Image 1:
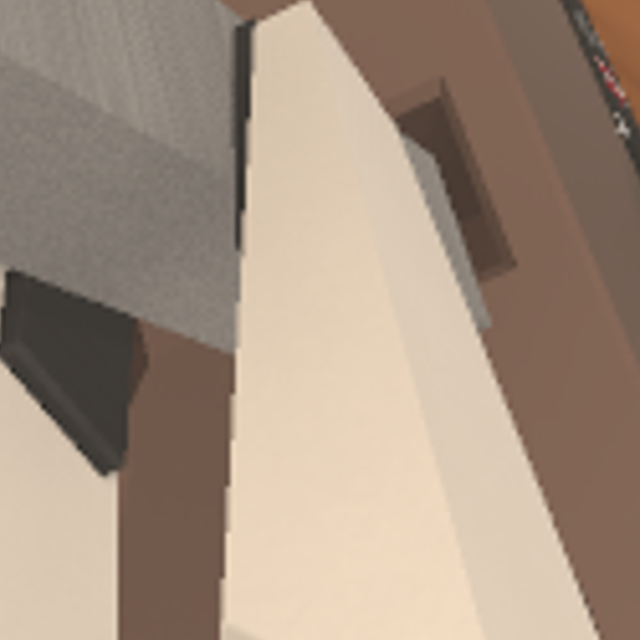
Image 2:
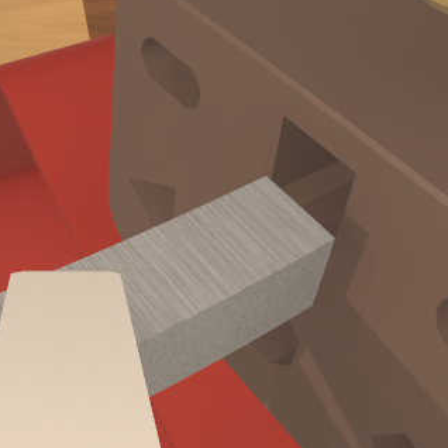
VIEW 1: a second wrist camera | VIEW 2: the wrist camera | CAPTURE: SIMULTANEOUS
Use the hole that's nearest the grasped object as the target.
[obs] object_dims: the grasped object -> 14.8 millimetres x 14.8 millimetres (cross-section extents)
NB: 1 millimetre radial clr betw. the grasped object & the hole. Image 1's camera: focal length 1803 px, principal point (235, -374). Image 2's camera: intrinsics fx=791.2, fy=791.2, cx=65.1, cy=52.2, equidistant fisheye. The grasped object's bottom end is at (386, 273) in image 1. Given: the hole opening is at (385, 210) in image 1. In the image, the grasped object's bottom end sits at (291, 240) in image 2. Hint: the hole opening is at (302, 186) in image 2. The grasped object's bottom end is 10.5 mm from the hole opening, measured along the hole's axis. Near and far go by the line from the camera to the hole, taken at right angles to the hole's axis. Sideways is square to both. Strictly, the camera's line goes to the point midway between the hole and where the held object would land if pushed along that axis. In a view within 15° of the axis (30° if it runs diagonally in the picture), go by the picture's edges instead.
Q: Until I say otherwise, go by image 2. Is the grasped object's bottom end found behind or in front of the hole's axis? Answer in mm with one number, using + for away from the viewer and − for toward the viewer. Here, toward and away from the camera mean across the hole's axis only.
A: -6.1
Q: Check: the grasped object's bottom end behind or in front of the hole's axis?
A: in front
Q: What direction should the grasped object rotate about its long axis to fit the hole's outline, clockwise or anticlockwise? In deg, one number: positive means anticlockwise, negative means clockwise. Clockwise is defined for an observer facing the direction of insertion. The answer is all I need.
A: 2
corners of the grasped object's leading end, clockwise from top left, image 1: (292, 227), (433, 164), (487, 323), (337, 387)
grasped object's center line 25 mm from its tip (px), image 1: (262, 205)
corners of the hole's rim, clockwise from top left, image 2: (277, 118), (349, 176), (326, 254), (262, 195)
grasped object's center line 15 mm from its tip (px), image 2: (211, 283)
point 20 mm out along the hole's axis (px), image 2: (203, 231)
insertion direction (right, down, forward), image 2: [0.88, -0.25, 0.40]
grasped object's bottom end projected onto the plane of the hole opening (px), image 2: (341, 215)
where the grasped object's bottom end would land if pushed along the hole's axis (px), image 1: (427, 300)
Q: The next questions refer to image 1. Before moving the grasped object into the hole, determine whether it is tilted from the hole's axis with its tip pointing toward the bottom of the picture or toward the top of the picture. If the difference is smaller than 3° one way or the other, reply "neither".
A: neither
